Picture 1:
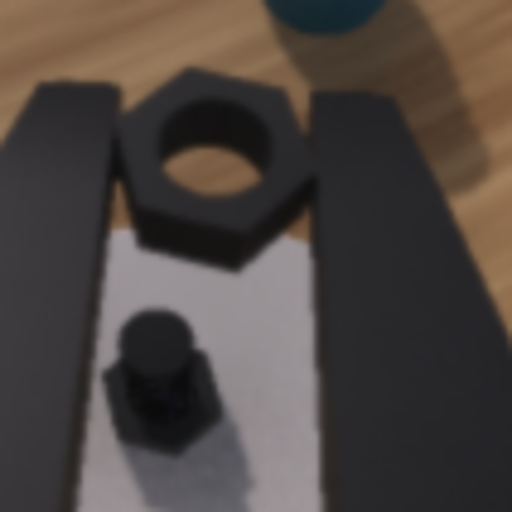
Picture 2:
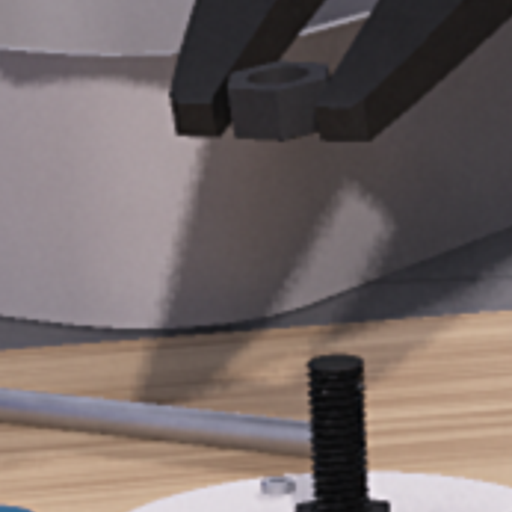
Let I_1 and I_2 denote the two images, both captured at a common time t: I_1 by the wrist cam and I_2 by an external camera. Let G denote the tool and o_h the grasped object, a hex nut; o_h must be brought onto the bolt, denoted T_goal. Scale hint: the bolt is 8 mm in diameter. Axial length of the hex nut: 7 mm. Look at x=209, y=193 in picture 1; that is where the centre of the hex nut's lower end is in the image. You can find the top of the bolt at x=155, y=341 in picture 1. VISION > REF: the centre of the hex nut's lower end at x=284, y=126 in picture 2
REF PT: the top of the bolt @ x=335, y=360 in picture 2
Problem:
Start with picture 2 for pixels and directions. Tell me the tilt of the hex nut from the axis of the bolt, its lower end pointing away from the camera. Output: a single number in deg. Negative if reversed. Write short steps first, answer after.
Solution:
If it were straight, the hex nut would be seen about 79° from end-on
It's seen about 75° from end-on
Its tail end leans 79 - 75 = 4° towards the camera, so its lower end points away from the camera
Answer: +4
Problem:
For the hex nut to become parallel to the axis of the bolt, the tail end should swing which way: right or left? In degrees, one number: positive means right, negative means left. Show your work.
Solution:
Lower end at x=284, y=126
10 mm back along its center line: x=275, y=51
If it were straight, that would be at x=280, y=49
The difference has a component of 5.6 px left
At about 7.75 px/mm, that's 5.6 / 7.75 = 0.7 mm
Its tail end leans asin(0.7 / 10) = 4° that way, so its lower end points right
Answer: +4
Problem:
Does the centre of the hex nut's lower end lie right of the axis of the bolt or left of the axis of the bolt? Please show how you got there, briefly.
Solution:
Lower end at x=284, y=126, bolt at x=335, y=360
Gap along the axis ≈ 31.7 mm
Pushed straight on, it lands at x=295, y=363
Its miss has a component of 40.2 px left
Scale that way ≈ 7.51 px/mm
Offset = 40.2 / 7.51 = 5.4 mm
Answer: left
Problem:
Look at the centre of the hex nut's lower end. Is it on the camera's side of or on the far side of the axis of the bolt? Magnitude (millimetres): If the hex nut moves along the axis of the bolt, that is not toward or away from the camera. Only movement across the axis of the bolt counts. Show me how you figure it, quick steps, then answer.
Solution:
Picture 2: lower end at x=284, y=126, bolt at x=335, y=360
Picture 1: lower end at x=209, y=193, bolt at x=155, y=341
Let g be the gap along the axis, d the offset away from picture 2's camera, and s the offset to the right in picture 2
s ≈ -5.3 mm
In picture 2 it looks 30.5 mm out along the axis: 0.97 g + 0.24 d = 30.5
In picture 1 it looks 11.0 mm out along the axis: 0.29 g - 0.94 d - 0.19 s = 11.0
Solving: g = 31.7 mm, d = -0.9 mm
Answer: camera's side, 0.9 mm
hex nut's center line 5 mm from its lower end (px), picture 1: x=213, y=158
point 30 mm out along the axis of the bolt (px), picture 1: x=144, y=228
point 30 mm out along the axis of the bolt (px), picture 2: x=325, y=136
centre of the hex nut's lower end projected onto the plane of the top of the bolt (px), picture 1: x=205, y=320
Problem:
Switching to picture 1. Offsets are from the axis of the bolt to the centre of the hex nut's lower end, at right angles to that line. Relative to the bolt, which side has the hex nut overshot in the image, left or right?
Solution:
Right
